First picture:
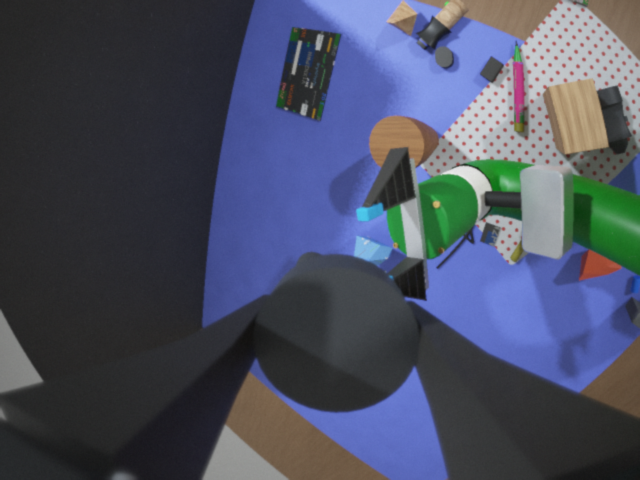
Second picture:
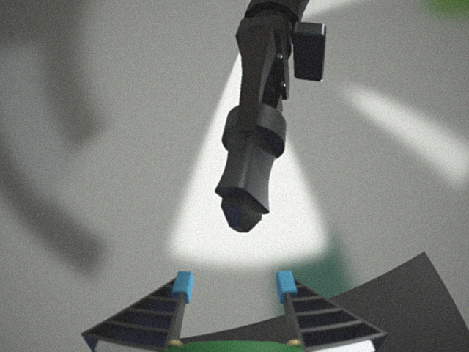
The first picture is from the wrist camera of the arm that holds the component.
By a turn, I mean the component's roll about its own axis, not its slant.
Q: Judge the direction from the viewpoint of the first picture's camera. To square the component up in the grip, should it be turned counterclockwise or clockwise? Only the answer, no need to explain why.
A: Counterclockwise
